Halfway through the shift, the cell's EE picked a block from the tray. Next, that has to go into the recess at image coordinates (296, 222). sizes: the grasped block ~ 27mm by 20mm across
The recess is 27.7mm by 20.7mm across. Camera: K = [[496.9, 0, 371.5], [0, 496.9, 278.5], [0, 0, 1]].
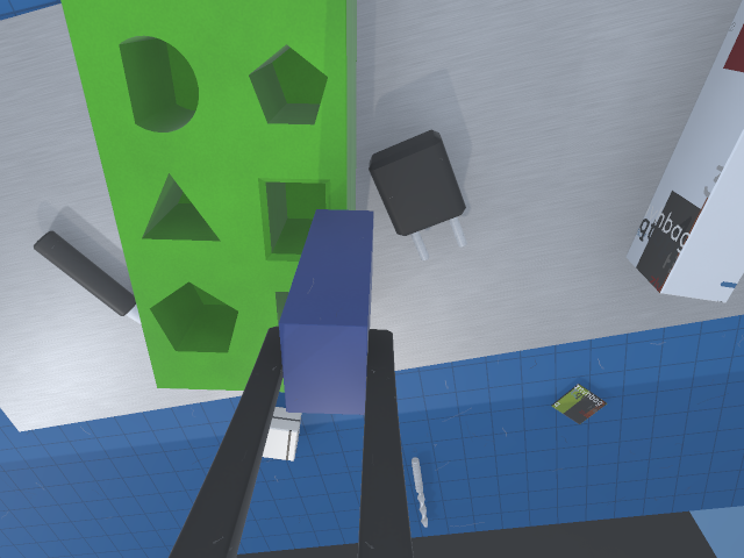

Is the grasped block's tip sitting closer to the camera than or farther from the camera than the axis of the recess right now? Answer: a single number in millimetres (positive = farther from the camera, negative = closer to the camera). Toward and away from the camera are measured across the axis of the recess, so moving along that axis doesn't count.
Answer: 2.8
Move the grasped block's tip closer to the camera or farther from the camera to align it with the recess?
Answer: closer
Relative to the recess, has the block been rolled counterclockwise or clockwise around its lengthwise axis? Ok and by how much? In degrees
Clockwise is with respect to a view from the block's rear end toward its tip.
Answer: 0°
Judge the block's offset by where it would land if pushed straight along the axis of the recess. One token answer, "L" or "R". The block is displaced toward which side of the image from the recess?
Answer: R
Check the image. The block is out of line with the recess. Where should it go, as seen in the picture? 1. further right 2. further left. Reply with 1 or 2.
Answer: 2
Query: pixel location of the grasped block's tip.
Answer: [345, 245]
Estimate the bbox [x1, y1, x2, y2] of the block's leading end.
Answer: [316, 209, 373, 278]
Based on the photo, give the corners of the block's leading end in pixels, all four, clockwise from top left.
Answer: [316, 209], [373, 210], [372, 278], [318, 276]
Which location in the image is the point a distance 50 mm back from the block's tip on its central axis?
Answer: [332, 323]
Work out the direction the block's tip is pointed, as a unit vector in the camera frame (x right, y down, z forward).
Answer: [0.02, -0.49, 0.87]
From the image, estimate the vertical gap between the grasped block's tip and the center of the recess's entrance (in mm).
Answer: 1.5 mm
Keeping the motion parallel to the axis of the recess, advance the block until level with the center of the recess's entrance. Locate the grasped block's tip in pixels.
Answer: [345, 243]
